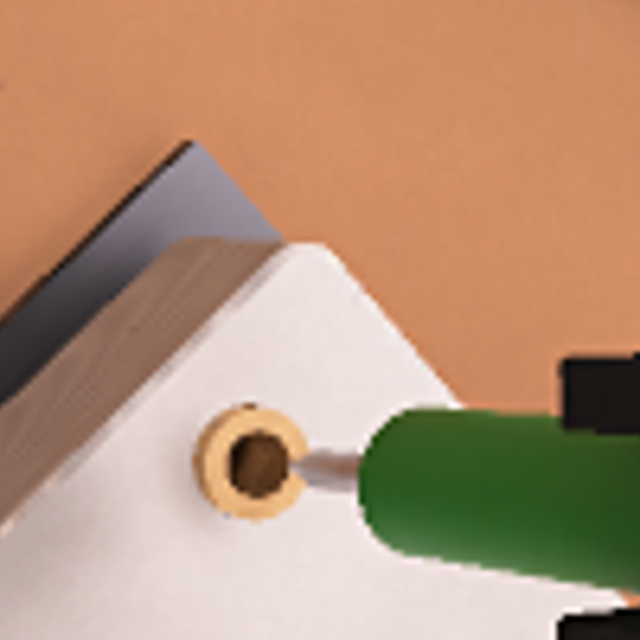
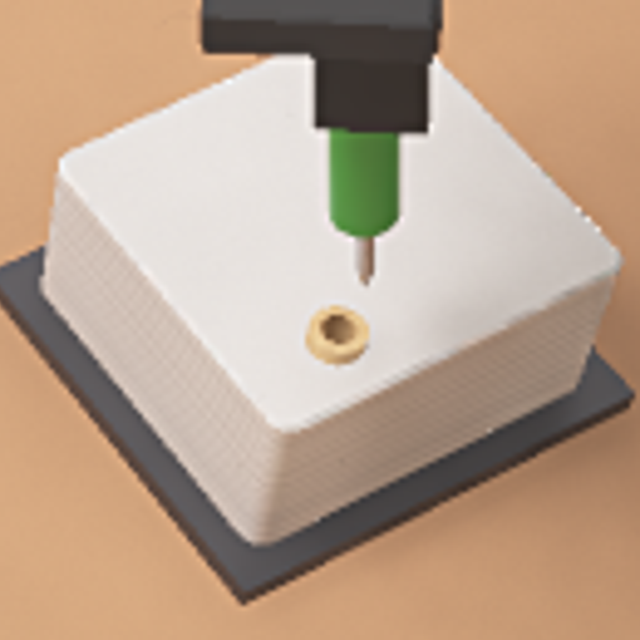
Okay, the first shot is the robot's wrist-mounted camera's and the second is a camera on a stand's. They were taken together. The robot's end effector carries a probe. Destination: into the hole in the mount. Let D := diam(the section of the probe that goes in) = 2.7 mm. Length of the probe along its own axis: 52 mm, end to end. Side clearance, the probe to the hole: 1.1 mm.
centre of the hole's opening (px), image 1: [258, 464]
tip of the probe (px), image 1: [289, 465]
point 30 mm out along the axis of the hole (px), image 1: [431, 523]
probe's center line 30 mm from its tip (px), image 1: [565, 498]
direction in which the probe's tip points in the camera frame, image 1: [-0.32, 0.05, 0.95]
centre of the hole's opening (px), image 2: [338, 329]
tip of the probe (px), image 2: [365, 286]
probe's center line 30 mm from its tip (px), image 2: [364, 135]
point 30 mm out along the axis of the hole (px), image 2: [378, 180]
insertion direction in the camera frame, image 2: [0.01, 0.54, 0.84]
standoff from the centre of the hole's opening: 11.0 mm
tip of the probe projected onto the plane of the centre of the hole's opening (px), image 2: [350, 339]
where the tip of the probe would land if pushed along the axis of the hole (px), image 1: [234, 447]

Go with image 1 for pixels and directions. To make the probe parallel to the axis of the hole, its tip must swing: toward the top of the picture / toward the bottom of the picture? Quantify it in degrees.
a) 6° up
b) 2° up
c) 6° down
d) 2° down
a

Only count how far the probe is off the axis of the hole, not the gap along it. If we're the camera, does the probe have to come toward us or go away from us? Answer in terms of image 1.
away from us

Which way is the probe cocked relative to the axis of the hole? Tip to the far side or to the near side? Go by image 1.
near side

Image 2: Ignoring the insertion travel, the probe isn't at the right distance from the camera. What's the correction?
Move it farther from the camera.
